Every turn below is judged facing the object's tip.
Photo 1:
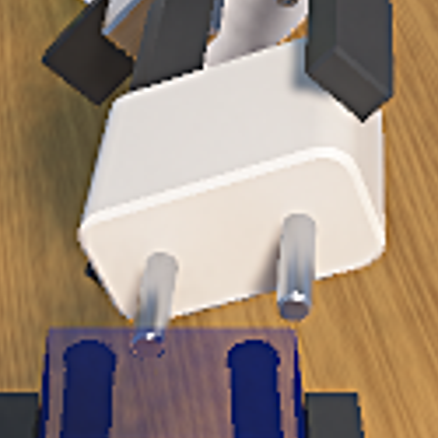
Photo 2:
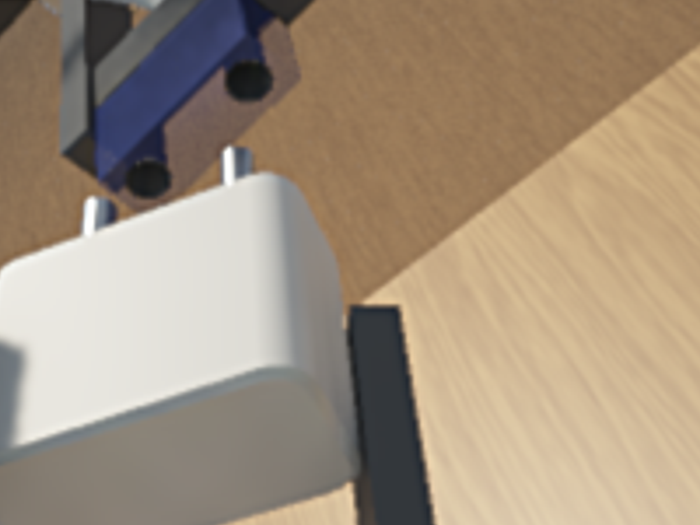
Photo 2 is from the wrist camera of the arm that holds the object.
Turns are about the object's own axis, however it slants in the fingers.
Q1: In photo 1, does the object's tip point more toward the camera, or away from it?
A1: Toward
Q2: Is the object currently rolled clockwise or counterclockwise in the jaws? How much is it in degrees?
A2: 26.5 deg clockwise
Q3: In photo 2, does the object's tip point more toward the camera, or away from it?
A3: Away
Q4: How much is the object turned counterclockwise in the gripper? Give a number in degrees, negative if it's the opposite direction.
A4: -26.5
